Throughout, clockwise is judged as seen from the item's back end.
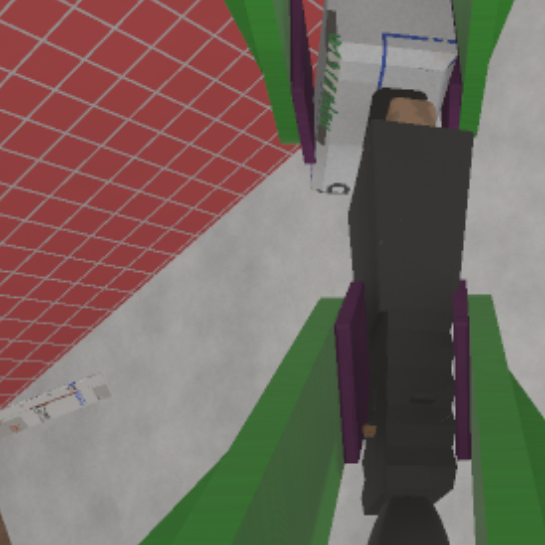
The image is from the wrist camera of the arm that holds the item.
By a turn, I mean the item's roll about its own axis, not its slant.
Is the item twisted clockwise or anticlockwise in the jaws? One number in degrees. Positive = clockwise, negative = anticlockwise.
13
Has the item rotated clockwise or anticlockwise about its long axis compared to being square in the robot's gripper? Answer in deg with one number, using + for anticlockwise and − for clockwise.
-13
